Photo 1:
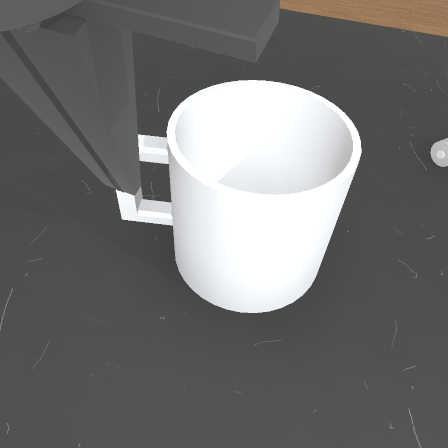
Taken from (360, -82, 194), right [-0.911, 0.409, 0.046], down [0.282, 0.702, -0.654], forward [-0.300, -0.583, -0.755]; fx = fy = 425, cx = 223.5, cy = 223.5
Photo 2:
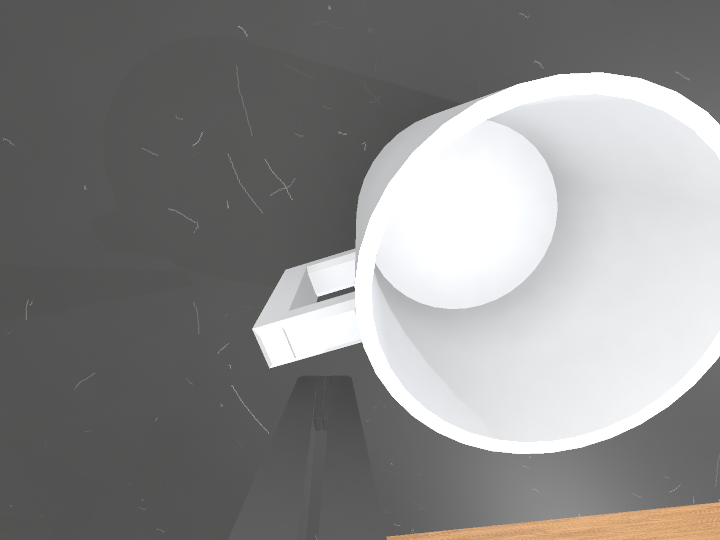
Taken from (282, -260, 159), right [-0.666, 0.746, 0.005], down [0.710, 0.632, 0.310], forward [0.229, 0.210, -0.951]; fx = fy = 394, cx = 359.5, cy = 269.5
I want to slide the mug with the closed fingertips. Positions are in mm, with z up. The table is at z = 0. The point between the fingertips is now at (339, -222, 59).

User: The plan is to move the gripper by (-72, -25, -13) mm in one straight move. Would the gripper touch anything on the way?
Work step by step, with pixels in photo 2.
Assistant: Path of the gripper's tip: (325, 380) to (432, 126)
Height above the table: 59 mm to 46 mm
After 13 mm, a finger hits the mug at (310, 346).
Answer: Yes
